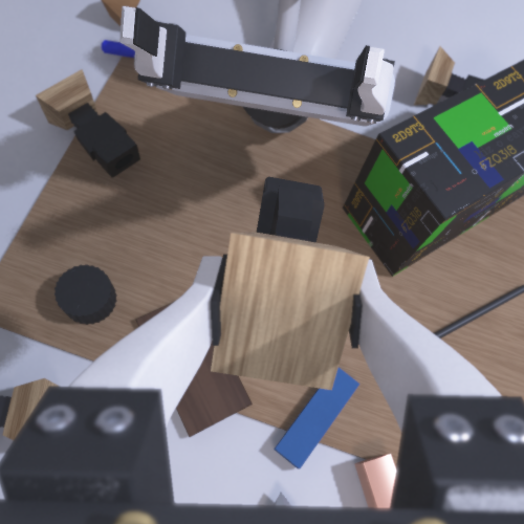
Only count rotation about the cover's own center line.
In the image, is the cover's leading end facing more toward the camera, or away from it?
away

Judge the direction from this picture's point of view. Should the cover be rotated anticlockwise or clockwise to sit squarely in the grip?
anticlockwise
